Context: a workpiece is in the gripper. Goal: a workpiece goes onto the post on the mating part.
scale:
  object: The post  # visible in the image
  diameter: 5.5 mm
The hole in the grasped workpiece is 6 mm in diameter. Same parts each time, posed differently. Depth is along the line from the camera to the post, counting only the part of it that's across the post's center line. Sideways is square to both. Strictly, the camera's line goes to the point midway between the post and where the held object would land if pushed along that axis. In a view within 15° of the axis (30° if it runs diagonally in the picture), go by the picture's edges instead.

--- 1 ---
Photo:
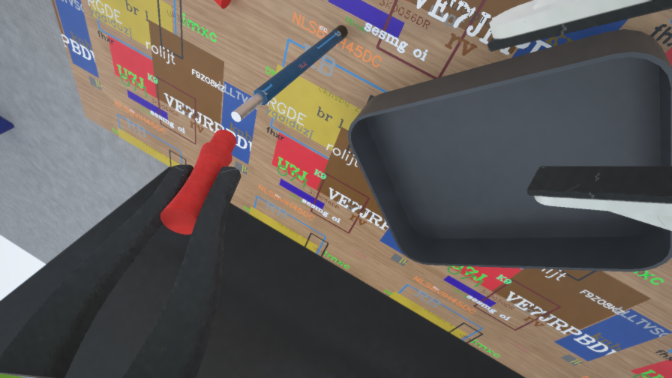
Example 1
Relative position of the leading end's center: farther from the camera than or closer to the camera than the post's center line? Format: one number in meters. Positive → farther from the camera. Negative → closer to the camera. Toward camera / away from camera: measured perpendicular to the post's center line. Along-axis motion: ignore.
-0.0058
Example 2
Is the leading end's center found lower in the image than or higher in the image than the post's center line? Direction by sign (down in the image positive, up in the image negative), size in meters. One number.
0.0046
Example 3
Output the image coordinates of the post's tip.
(236, 116)
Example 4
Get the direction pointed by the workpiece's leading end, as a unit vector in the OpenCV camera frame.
[0.09, -0.67, 0.74]
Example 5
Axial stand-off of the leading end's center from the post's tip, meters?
0.0177 m

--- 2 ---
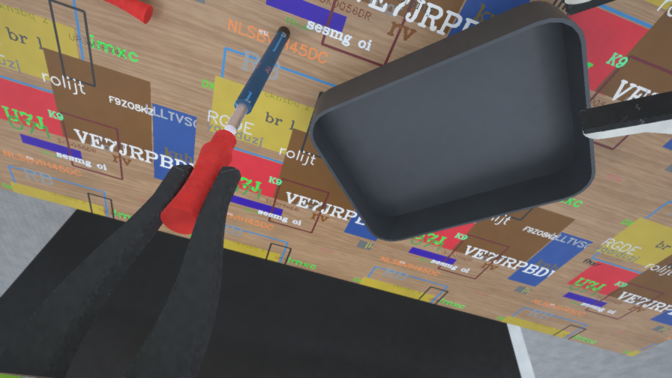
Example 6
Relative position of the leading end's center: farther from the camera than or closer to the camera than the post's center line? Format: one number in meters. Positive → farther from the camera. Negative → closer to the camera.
0.0000
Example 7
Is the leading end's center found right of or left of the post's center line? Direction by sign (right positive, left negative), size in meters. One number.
0.0000
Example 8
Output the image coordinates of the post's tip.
(230, 129)
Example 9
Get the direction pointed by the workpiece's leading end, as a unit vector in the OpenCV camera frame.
[0.09, -0.67, 0.74]
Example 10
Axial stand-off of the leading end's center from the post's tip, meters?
0.0071 m

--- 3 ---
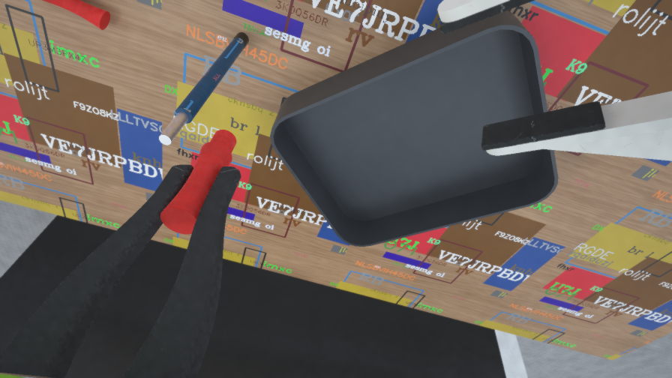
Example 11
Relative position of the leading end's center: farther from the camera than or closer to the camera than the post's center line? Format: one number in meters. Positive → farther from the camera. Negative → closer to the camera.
-0.0200
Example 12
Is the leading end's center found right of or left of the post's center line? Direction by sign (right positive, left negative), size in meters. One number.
0.0208
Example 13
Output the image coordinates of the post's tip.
(165, 140)
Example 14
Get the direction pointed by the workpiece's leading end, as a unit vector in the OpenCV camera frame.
[0.09, -0.67, 0.74]
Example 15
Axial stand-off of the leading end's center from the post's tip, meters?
0.0002 m

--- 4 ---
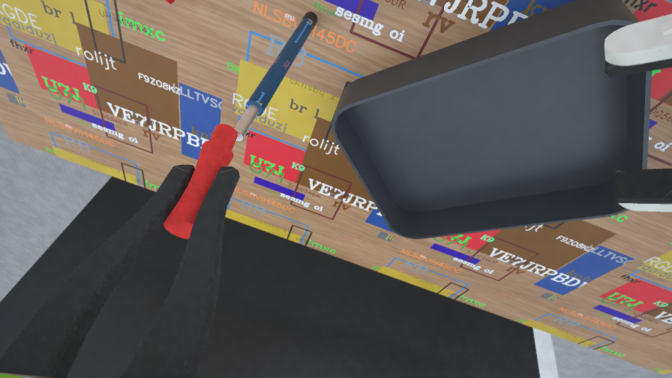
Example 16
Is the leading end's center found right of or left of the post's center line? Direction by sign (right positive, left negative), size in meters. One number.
-0.0046
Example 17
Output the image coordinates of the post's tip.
(237, 136)
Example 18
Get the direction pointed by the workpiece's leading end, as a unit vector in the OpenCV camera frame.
[0.12, -0.78, 0.61]
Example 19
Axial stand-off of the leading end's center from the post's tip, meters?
0.0007 m

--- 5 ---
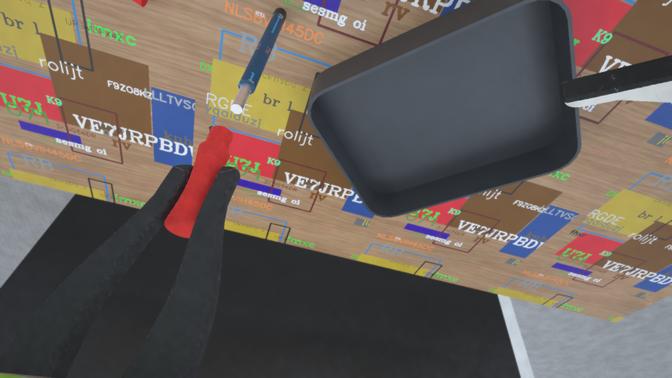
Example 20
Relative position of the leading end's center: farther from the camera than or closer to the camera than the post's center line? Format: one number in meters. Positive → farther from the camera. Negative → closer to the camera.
-0.0001
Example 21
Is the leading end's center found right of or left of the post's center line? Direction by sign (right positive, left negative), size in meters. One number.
-0.0012
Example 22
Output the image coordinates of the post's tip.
(236, 109)
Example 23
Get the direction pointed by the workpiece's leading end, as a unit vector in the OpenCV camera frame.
[0.06, -0.75, 0.66]
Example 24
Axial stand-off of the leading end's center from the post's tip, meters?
0.0212 m
